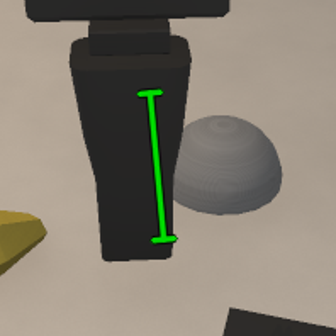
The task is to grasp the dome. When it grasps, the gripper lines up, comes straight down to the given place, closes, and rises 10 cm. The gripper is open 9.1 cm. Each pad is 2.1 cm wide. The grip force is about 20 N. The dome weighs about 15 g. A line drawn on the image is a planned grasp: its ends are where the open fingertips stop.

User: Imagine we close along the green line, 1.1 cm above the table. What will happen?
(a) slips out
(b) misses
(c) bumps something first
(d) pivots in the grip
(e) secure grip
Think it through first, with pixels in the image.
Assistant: Open fingertips: [150, 93] and [163, 239]
Way in: clear.
The fingers overlap it by 0.7 cm from their tips.
They meet a corner or a slope.
That's too steep for friction to hold.
Answer: a
